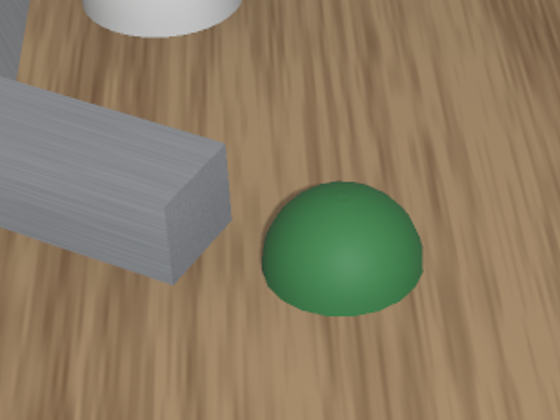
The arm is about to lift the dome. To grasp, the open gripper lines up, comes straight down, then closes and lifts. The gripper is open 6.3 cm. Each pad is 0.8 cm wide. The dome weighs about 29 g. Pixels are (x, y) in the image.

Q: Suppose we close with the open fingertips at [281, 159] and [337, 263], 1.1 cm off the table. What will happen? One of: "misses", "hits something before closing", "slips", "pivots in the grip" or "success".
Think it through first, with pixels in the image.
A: Way in: a finger hits the dome at [346, 230].
Answer: hits something before closing
